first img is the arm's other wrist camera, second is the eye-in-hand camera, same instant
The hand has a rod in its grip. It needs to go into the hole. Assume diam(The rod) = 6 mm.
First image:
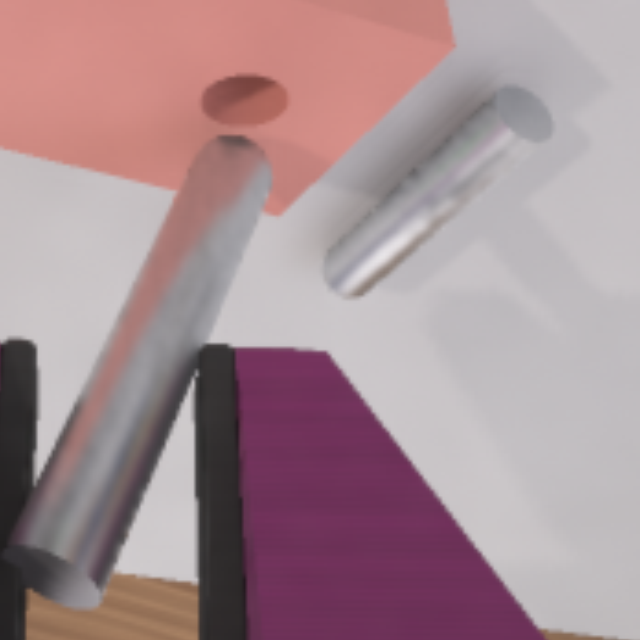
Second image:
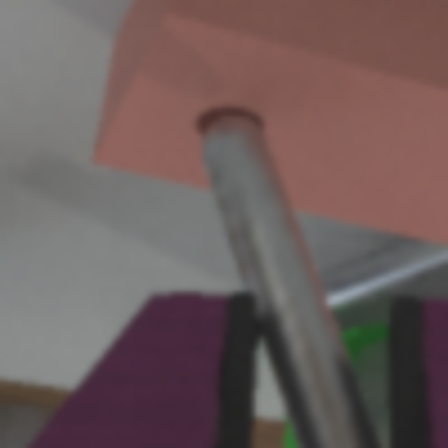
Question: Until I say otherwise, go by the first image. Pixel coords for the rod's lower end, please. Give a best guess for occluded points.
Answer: (243, 147)
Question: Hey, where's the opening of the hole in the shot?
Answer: (244, 101)
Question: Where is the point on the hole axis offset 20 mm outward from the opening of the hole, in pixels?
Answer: (260, 360)
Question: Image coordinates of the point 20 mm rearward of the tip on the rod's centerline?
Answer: (146, 365)
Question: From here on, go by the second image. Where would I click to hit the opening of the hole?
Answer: (229, 126)
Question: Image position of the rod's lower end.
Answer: (224, 122)
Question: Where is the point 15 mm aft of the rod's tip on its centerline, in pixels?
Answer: (279, 278)
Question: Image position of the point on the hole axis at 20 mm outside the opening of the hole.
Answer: (211, 335)
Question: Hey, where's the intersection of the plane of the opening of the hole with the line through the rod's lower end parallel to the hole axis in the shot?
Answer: (226, 105)
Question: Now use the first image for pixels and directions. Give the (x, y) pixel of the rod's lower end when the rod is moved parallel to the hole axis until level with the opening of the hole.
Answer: (242, 127)
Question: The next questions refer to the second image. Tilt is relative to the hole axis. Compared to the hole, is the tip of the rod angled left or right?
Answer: Left.
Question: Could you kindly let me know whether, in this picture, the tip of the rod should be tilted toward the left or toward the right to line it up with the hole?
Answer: The tip should be tilted toward the right.
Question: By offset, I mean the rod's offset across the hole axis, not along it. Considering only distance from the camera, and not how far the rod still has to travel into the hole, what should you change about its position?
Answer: Move it farther from the camera
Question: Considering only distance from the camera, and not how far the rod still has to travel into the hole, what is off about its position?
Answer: It is too close to the camera
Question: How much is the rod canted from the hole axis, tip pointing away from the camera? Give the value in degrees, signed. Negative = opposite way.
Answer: -6
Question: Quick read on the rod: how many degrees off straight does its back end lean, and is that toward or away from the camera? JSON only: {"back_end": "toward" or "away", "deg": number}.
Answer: {"back_end": "away", "deg": 6}
